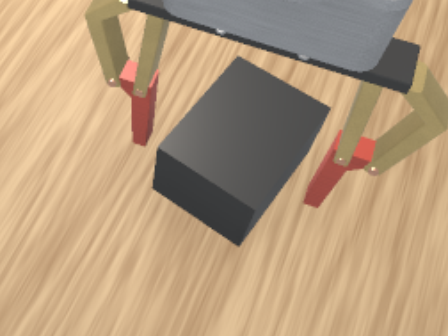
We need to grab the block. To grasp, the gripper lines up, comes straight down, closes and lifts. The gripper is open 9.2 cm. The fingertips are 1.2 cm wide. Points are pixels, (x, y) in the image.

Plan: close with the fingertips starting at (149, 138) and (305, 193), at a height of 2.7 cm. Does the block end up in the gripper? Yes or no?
Yes
